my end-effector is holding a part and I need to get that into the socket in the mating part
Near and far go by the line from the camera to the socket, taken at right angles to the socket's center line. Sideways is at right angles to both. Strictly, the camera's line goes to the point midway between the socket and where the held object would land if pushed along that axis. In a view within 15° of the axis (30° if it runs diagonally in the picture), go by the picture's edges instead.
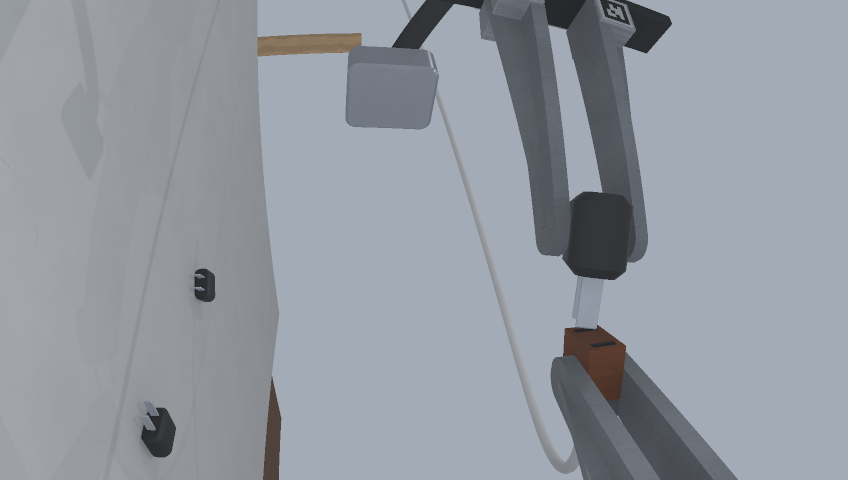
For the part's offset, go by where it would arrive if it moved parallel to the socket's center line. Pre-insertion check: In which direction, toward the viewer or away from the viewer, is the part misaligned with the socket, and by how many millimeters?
Away from the viewer, 8 mm

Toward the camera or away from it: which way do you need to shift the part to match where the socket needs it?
Toward

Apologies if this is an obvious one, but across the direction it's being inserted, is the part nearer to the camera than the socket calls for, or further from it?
further

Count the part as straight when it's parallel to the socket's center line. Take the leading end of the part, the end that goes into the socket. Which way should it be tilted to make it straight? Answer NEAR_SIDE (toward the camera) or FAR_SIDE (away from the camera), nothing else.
FAR_SIDE

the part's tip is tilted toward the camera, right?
yes

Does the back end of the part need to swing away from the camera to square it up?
No

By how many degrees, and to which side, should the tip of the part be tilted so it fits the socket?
6° to the right

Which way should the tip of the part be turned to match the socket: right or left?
Right

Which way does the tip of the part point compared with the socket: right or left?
Left

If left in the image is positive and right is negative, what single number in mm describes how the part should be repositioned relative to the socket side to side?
-3 mm

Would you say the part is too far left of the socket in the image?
Yes

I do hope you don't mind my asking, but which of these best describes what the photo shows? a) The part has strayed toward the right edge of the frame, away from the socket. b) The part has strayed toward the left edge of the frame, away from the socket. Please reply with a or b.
b
